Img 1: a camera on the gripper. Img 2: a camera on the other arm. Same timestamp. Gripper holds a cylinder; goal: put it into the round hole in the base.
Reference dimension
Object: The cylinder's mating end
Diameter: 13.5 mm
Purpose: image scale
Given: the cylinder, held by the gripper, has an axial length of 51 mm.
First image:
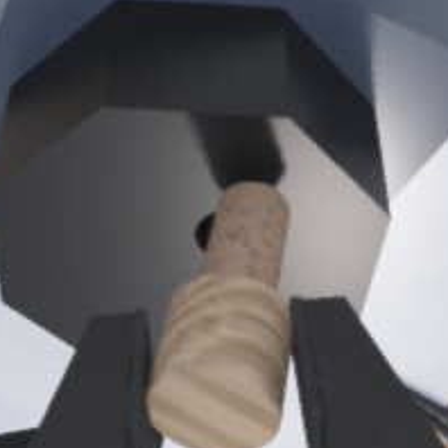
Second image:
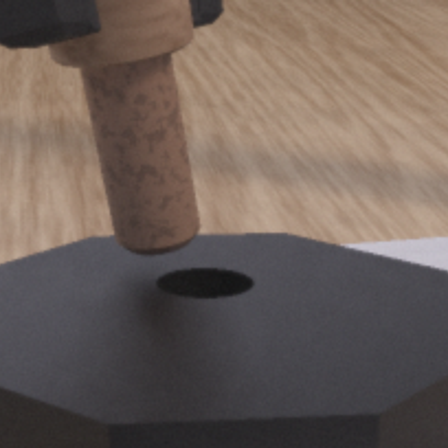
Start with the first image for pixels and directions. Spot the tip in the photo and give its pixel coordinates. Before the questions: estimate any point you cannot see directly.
(255, 204)

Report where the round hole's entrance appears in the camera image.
(232, 235)

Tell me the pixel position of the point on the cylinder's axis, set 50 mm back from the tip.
(211, 412)

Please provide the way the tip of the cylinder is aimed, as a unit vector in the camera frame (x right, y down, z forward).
[0.19, -0.71, 0.68]

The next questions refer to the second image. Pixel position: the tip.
(160, 243)

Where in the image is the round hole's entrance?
(205, 282)

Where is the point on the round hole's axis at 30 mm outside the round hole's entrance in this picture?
(203, 77)

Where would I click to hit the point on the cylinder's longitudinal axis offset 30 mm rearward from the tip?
(122, 47)

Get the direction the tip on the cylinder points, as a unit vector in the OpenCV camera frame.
[0.11, 0.83, 0.54]

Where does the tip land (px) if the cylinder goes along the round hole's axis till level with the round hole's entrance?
(160, 262)

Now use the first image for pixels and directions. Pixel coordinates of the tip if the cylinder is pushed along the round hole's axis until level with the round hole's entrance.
(254, 193)

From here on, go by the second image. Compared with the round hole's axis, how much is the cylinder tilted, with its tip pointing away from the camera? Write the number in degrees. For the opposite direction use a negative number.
4.0

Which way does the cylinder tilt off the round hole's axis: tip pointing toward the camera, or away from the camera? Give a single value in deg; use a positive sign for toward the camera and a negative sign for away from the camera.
-4.0

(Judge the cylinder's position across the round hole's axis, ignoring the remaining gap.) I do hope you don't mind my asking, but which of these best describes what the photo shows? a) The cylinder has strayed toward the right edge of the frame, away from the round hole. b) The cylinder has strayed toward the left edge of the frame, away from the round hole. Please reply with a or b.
b

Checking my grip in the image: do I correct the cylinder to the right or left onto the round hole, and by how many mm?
Right, 6.8 mm

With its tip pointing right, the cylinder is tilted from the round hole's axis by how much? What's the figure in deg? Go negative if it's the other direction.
8.8

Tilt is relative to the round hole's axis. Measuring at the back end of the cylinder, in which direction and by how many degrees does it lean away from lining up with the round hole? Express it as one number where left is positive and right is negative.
+8.8°

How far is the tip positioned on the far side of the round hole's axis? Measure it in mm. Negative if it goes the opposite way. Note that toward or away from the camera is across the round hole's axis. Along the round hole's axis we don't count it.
10.1

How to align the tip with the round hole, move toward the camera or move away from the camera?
Toward
